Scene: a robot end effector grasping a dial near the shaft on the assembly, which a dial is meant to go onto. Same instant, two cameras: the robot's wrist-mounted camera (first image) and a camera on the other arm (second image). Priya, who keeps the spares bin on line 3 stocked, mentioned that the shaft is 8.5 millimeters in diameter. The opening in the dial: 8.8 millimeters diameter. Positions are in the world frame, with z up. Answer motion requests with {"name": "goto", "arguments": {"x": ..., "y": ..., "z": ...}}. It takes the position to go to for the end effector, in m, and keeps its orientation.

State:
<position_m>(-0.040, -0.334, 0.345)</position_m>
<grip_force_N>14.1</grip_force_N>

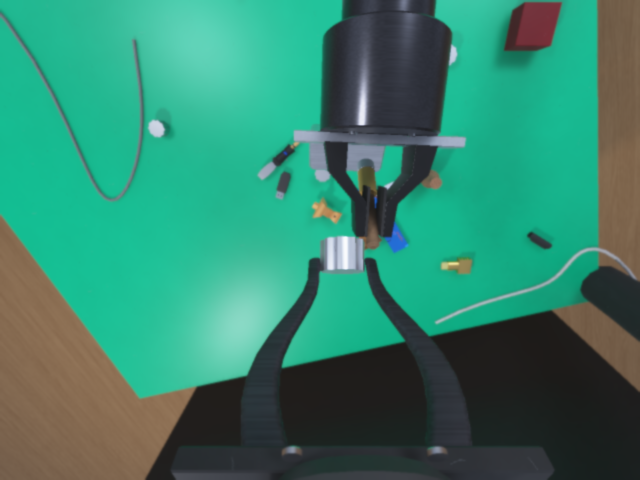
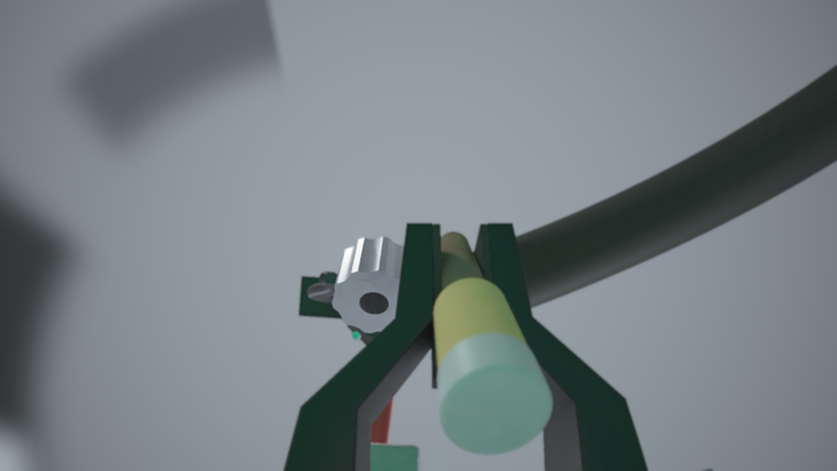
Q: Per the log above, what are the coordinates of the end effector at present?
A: (-0.040, -0.334, 0.345)

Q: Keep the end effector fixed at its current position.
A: {"name": "goto", "arguments": {"x": -0.040, "y": -0.334, "z": 0.345}}
